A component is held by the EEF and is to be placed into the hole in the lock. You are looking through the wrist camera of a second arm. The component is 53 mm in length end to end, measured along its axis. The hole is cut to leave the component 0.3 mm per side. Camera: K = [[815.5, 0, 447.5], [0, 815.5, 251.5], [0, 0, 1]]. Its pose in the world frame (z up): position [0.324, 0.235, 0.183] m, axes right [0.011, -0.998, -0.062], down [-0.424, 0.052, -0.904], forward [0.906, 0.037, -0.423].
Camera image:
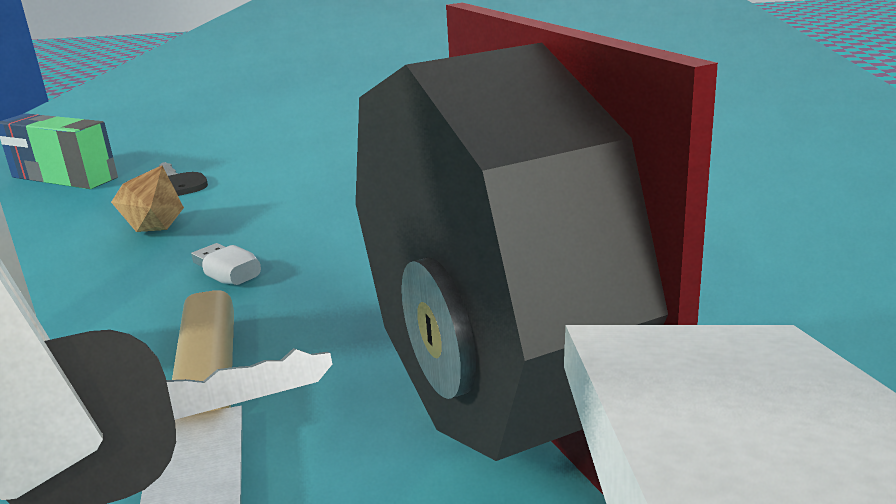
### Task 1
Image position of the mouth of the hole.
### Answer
(429, 330)
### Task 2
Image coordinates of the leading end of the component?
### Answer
(329, 357)
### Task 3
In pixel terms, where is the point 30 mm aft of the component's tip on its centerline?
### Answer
(148, 404)
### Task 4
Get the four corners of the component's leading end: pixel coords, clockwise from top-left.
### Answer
(327, 351), (330, 353), (332, 364), (329, 362)
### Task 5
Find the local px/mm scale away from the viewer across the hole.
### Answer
1.5
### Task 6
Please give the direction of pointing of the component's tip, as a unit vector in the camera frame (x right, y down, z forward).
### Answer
[0.90, -0.19, 0.38]
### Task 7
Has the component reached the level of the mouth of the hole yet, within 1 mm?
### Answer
No
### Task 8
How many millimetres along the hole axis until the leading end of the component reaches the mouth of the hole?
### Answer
28.1 mm
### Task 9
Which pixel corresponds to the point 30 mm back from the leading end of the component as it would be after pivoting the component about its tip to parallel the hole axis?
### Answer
(149, 410)
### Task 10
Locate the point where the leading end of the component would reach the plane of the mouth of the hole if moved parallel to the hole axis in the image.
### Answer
(474, 315)
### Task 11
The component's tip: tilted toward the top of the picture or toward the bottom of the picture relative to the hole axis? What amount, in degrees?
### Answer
Down, 2°
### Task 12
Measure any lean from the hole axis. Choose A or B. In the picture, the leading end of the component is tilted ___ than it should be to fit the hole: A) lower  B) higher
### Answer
A
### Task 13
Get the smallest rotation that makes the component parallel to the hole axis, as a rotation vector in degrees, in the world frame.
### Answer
[-2, -1, 0]
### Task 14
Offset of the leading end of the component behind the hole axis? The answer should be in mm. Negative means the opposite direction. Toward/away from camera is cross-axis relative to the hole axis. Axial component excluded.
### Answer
-27.5
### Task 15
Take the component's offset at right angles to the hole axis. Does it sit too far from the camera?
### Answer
No.
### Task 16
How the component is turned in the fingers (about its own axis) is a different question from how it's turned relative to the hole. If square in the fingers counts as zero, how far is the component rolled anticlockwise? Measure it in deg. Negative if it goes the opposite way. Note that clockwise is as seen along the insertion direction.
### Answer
0
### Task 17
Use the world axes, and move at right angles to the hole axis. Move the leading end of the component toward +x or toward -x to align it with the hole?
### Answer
+x
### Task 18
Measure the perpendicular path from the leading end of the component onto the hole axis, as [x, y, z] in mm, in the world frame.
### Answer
[20.8, 10.2, -14.9]
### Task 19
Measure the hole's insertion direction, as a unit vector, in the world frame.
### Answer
[0.44, -0.90, 0.00]
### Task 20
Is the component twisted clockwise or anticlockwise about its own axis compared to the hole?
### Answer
Anticlockwise
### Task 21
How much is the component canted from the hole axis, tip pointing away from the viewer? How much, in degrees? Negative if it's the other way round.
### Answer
1
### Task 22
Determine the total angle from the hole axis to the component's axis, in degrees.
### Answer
2°
